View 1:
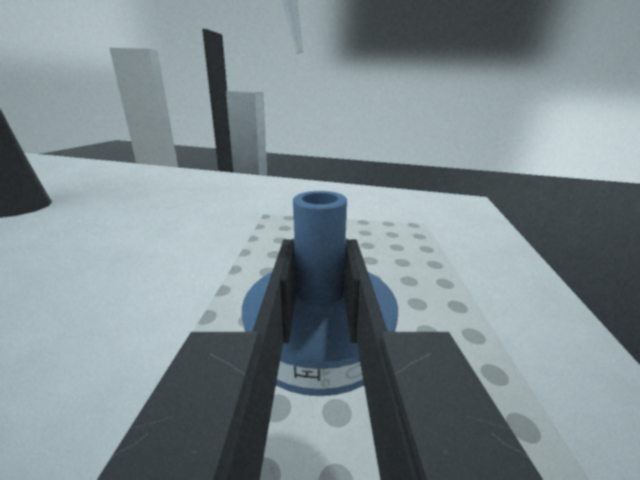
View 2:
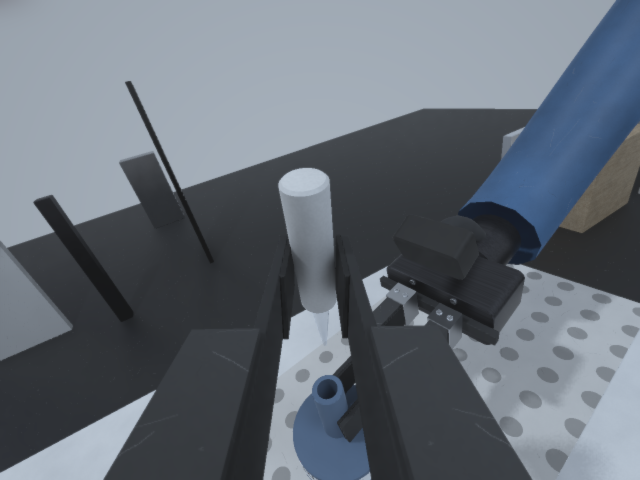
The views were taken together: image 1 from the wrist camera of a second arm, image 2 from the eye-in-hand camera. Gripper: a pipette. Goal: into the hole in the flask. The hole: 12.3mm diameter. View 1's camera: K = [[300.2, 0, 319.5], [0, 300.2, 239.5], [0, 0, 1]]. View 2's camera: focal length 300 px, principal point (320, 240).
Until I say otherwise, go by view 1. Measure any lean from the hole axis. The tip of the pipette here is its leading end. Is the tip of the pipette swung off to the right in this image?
Yes.
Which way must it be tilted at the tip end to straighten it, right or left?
left
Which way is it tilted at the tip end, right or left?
right
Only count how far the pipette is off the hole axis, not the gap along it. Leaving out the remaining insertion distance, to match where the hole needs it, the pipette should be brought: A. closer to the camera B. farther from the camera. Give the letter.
B
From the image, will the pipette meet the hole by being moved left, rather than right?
No
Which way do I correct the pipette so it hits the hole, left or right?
right
